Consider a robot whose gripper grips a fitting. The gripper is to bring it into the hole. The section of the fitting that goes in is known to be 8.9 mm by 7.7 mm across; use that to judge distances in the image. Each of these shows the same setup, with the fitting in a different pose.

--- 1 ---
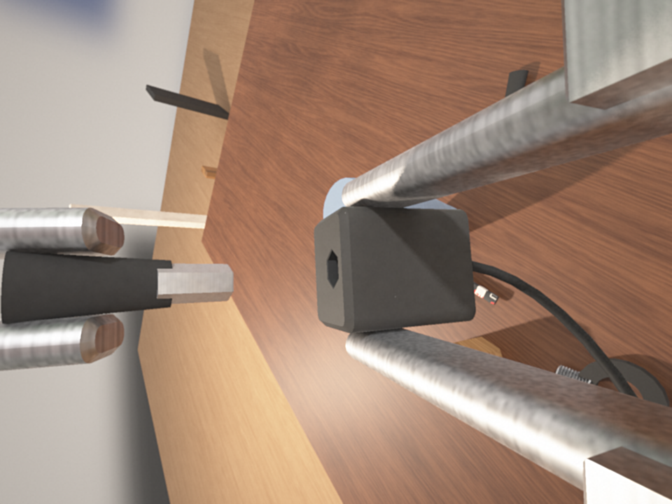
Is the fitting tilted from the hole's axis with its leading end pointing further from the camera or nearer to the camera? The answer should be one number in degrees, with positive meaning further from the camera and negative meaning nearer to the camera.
15
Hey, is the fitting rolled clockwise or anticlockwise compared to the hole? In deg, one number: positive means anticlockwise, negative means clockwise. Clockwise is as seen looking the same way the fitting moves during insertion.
0
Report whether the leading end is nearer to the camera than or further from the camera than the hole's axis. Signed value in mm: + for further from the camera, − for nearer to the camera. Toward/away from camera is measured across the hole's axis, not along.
5.3
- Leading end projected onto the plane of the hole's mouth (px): (326, 278)

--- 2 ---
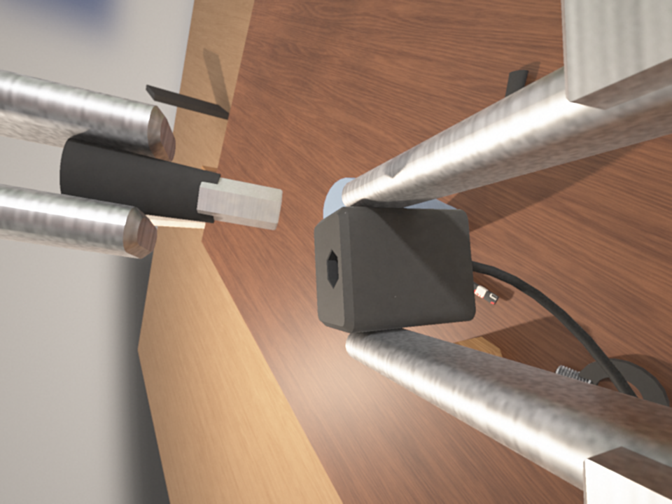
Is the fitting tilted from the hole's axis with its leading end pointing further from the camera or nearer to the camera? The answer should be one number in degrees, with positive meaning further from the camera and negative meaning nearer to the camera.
-6
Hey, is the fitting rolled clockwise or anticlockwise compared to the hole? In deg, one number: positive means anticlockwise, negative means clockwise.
-21
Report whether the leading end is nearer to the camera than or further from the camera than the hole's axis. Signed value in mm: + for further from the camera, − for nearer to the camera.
-7.8
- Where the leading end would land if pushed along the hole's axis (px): (342, 211)

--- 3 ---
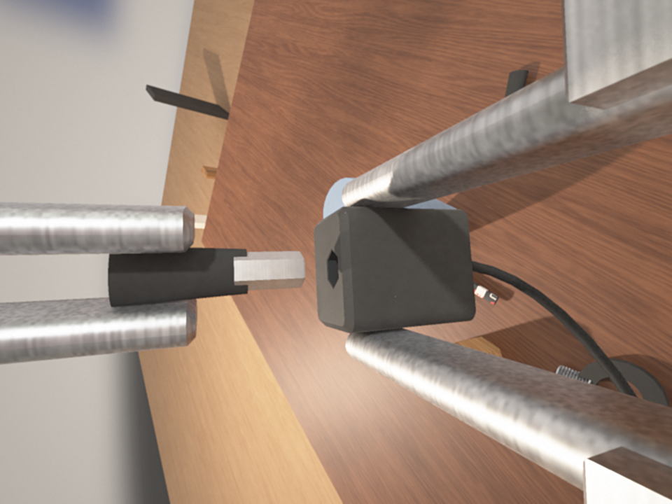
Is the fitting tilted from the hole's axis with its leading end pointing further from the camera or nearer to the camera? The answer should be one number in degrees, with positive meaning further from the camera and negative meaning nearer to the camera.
0
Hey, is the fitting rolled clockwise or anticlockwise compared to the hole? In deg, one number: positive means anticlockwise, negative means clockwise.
0
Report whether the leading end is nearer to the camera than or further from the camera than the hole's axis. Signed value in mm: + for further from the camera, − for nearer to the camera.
-0.1
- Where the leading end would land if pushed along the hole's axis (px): (332, 268)
